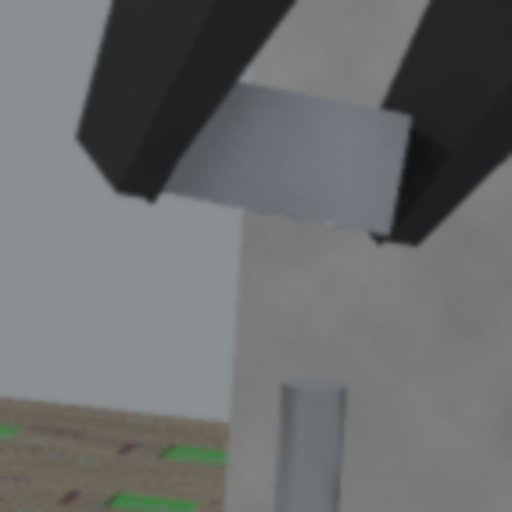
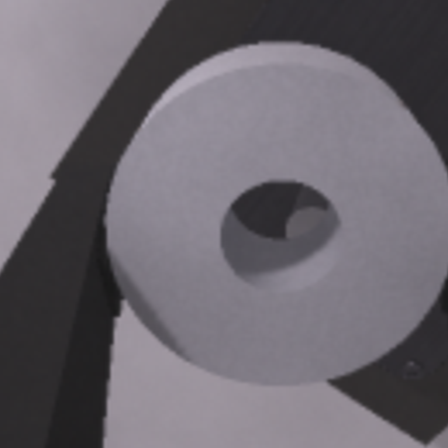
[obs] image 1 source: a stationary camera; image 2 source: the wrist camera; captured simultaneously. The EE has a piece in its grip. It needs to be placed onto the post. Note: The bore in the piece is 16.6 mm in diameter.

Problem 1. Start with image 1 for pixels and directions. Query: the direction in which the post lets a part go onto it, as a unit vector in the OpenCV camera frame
[-0.05, 0.99, 0.10]
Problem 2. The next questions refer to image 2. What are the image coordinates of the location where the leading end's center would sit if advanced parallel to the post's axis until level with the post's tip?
(303, 143)
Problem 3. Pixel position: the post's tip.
(312, 232)
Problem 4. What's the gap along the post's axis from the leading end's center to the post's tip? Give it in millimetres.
26.0 mm
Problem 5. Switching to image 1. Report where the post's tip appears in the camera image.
(314, 383)
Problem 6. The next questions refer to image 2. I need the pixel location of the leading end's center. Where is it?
(279, 191)
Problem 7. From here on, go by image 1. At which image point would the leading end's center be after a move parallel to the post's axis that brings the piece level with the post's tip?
(235, 362)
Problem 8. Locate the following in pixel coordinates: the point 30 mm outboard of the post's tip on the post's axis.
(326, 201)
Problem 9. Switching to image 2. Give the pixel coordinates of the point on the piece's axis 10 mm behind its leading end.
(280, 212)
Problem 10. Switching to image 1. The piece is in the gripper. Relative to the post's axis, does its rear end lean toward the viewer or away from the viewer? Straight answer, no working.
Away
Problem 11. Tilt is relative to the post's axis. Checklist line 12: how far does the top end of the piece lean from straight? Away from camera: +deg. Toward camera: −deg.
8.1°
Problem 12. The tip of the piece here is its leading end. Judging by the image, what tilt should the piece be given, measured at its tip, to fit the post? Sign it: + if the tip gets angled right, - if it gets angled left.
6.9°
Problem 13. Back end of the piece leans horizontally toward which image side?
Right
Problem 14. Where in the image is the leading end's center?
(245, 207)
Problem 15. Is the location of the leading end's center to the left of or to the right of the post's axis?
Left
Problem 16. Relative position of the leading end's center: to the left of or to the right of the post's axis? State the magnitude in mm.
13.0 mm left
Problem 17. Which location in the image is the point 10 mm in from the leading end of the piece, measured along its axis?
(256, 147)
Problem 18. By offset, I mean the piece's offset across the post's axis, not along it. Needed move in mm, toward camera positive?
12.9 mm
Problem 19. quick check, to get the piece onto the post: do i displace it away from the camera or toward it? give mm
toward the camera, 12.9 mm
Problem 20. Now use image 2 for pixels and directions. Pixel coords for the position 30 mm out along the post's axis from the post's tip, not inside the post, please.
(287, 304)
